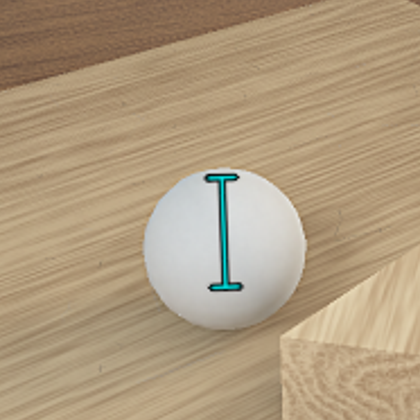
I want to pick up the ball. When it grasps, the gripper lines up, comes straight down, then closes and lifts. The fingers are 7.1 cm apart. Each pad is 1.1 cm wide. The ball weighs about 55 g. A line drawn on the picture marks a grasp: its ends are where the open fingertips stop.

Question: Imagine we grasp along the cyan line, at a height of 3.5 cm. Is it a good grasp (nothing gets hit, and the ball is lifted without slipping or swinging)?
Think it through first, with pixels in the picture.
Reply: Open fingertips: [221, 177] and [225, 287]
Way in: clear.
The fingers overlap it by 2.1 cm from their tips.
Width at the pads: 5.3 cm
Once gripped, the pads press on it about 10° from head-on.
Weight: about 55 g
Center of mass: [225, 249], 0.0 cm horizontally from the middle of where it's gripped
The pads can hold that.
Answer: Yes
